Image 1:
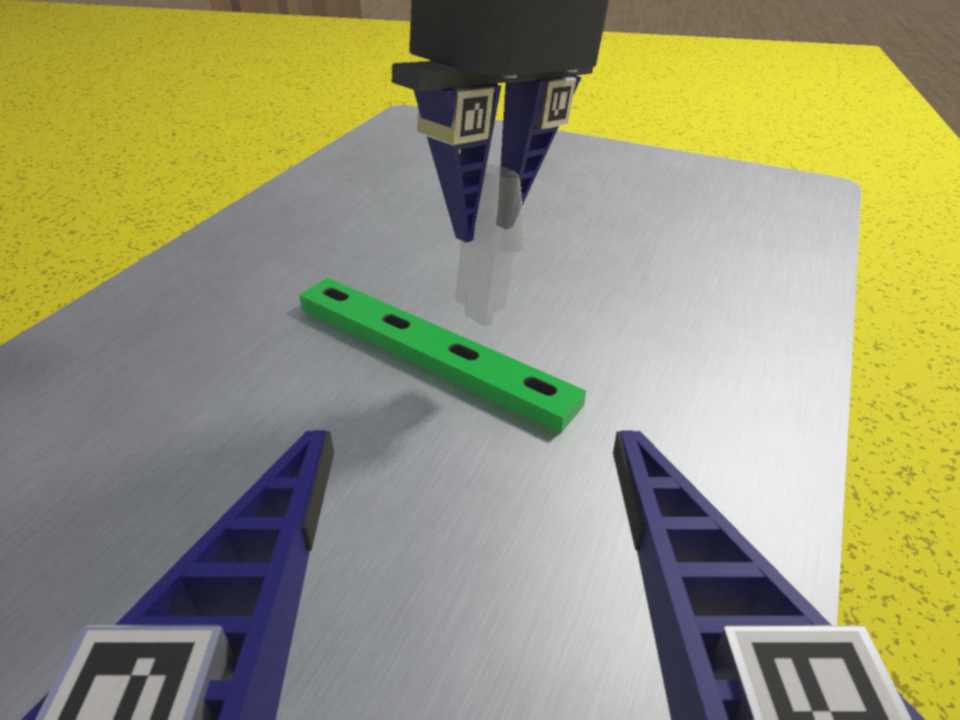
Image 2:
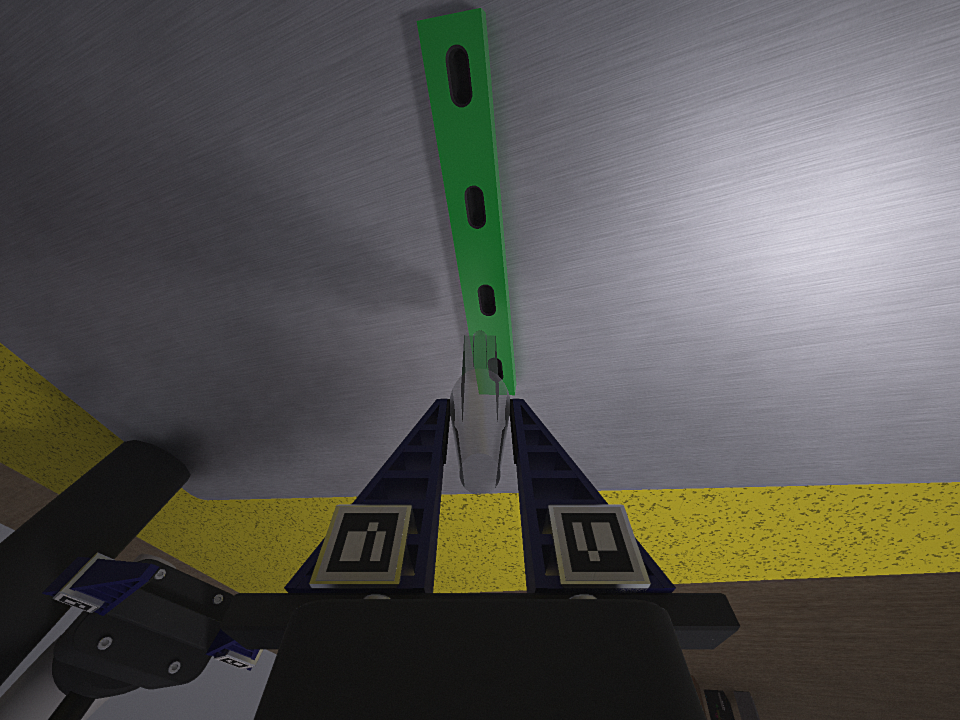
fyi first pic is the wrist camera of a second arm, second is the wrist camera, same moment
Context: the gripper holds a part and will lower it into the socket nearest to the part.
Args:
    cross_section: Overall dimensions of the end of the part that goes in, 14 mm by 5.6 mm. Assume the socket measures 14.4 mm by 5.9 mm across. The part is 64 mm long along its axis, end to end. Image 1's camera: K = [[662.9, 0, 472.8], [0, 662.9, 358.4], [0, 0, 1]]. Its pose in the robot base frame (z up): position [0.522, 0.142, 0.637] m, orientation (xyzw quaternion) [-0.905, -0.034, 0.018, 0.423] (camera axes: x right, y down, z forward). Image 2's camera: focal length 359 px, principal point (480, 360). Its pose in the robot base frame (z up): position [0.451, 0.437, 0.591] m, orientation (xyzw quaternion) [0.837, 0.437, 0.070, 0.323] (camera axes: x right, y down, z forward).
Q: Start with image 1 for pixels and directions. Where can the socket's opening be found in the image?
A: (463, 351)
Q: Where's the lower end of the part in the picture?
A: (478, 318)
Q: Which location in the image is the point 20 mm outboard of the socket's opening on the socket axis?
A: (463, 315)
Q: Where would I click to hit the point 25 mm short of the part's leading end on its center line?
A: (485, 265)
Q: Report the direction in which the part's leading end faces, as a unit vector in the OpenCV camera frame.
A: [-0.11, 0.84, 0.54]
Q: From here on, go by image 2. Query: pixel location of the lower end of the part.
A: (479, 343)
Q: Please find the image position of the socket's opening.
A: (486, 300)
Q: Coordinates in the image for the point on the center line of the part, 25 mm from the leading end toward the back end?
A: (479, 383)
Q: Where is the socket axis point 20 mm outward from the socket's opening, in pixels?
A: (479, 323)
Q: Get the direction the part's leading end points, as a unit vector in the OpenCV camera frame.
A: [0.00, -0.61, 0.79]
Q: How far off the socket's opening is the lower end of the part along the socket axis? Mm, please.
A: 22.3 mm
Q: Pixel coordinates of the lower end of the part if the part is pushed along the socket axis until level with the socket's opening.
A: (487, 316)
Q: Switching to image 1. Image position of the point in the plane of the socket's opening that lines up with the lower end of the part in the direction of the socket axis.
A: (478, 359)
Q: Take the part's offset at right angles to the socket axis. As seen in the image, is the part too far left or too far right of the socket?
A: Too far right
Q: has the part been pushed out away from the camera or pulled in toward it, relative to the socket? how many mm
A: pulled in toward the camera, 5.3 mm
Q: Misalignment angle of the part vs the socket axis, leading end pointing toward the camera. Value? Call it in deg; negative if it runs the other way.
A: 7
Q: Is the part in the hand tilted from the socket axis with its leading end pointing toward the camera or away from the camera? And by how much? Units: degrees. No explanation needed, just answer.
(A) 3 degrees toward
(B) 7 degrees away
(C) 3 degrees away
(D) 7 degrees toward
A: D
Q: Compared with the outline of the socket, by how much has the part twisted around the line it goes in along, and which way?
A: Clockwise, 7°.
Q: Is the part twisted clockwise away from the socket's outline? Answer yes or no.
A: Yes
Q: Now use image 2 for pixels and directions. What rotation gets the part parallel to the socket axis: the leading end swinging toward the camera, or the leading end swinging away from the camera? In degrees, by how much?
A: 3 degrees toward
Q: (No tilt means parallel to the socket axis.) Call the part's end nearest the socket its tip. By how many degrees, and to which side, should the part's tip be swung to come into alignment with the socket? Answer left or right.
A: 9 degrees, right
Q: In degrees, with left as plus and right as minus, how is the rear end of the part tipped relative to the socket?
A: -9°
